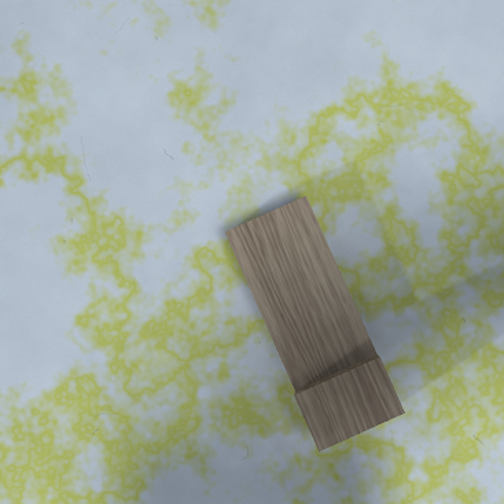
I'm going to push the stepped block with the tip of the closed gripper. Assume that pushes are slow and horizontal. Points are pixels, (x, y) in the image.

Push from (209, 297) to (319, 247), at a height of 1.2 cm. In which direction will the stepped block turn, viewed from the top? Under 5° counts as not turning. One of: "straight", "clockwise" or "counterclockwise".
clockwise
